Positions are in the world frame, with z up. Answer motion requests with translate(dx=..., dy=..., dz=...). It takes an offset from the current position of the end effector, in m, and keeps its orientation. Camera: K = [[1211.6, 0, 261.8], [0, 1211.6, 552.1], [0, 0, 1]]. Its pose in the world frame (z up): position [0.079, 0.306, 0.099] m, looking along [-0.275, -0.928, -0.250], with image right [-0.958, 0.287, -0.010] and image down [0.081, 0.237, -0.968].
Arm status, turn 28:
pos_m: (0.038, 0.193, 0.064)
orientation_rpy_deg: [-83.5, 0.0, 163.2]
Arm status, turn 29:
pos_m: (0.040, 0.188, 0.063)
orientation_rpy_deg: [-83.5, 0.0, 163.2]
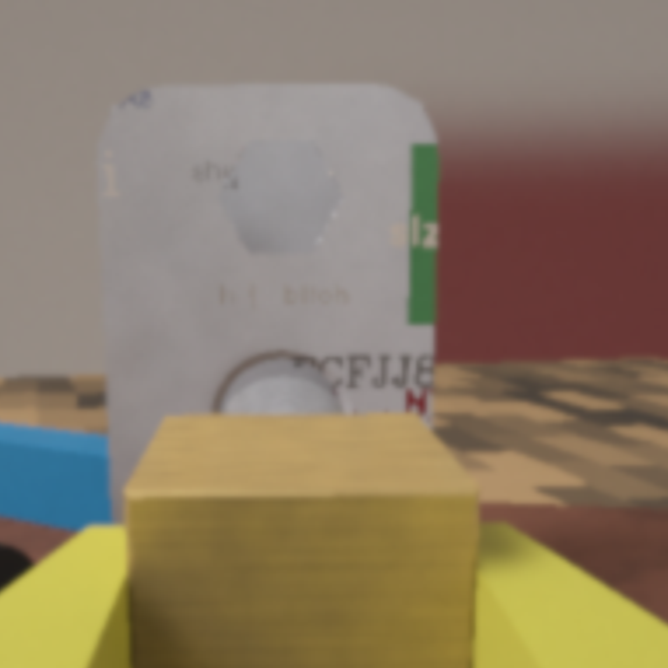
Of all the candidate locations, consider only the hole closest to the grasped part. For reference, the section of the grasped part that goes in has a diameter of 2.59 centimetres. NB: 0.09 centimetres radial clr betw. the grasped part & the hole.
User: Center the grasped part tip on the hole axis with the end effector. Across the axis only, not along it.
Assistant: translate(dx=0.000, dy=0.000, dz=-0.002)
